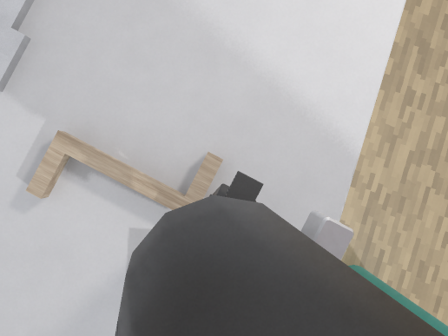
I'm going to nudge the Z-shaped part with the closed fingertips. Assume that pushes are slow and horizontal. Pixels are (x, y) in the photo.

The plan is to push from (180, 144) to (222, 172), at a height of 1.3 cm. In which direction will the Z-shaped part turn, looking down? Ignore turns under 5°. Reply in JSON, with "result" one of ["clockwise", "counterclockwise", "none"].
{"result": "clockwise"}
